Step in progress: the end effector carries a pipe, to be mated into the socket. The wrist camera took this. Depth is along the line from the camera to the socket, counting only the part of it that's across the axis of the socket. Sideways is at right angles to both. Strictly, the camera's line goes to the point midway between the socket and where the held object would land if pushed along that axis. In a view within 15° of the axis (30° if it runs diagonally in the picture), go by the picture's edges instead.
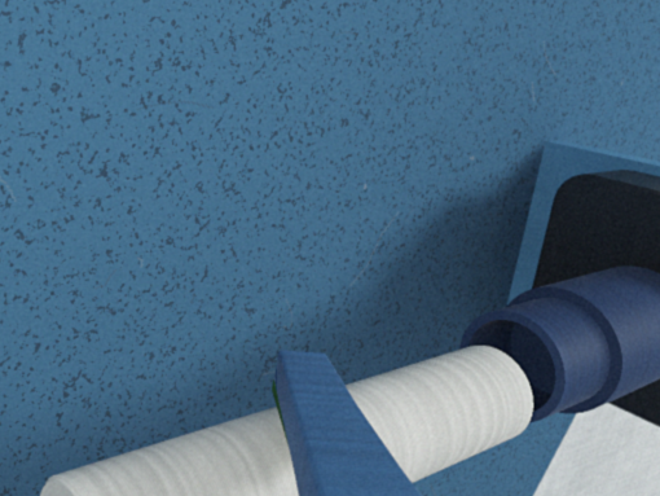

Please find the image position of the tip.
(487, 392)
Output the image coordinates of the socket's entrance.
(509, 366)
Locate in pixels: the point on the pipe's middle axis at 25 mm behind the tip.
(392, 428)
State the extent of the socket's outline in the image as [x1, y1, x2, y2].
[467, 319, 555, 413]
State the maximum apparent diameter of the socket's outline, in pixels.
101
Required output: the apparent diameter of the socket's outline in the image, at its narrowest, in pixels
80
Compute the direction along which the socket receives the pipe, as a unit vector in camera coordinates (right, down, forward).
[0.82, -0.09, 0.57]
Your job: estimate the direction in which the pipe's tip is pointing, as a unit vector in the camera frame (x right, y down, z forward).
[0.82, -0.08, 0.57]
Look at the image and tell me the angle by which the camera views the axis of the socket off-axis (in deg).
35
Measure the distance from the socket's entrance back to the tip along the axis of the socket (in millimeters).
7
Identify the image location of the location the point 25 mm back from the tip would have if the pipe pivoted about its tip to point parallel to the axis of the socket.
(392, 428)
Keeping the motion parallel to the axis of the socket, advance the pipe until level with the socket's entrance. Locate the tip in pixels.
(510, 383)
